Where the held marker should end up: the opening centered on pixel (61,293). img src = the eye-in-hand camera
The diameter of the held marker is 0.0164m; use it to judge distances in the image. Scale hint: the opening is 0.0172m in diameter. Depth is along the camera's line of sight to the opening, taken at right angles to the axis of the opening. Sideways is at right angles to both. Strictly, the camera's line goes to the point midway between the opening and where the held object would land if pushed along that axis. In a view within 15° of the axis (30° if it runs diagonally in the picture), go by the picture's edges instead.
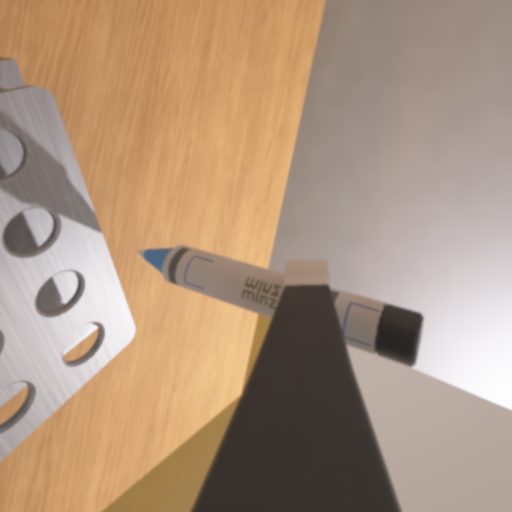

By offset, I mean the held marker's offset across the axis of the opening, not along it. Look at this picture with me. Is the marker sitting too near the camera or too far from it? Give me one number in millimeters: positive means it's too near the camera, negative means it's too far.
-13.9 mm
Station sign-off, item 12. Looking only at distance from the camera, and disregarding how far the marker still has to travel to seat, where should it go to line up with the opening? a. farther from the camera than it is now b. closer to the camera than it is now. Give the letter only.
b
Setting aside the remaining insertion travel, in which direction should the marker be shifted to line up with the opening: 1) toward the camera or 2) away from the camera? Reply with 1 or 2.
1
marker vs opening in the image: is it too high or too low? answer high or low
high
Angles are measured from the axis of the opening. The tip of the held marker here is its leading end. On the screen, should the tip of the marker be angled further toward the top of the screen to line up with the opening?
Yes
